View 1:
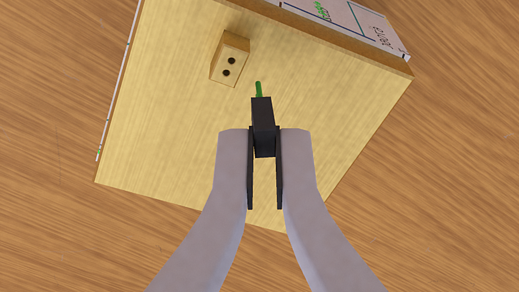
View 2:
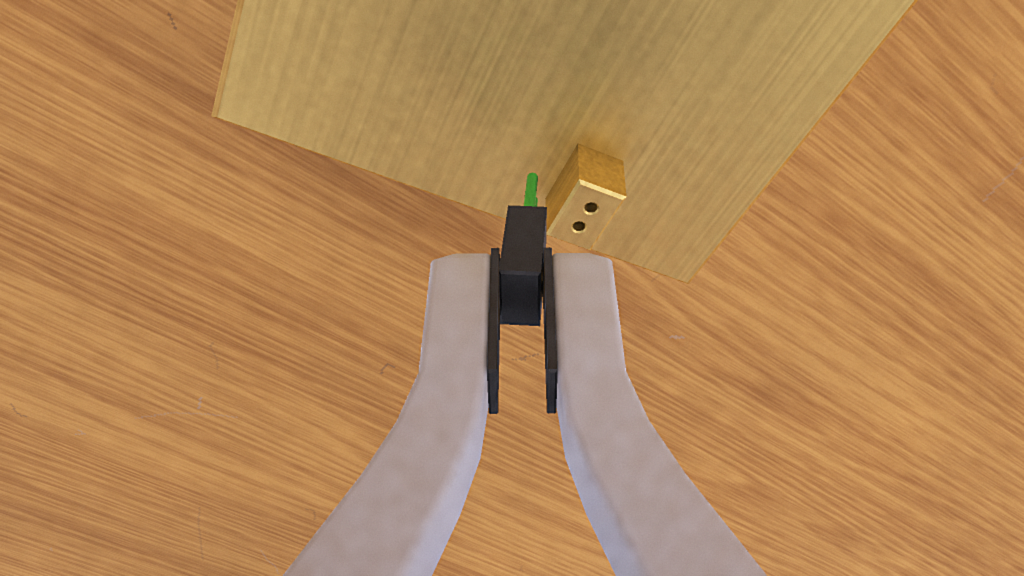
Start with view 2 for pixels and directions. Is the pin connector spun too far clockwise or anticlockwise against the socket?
anticlockwise
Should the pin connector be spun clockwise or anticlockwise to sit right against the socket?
clockwise
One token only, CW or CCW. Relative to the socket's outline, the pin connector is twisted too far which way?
CCW
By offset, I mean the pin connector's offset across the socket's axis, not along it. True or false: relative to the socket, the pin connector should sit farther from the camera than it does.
True
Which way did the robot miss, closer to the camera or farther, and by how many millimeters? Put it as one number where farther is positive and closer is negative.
-5.8 mm
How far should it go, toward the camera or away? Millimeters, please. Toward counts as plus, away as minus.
-5.8 mm
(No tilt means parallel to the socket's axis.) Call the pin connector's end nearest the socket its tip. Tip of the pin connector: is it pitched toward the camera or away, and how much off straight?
Away, 3°
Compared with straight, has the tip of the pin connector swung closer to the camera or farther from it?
farther
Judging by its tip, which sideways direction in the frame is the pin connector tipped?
Right
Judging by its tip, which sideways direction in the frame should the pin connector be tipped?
Left
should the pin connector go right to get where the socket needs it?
yes
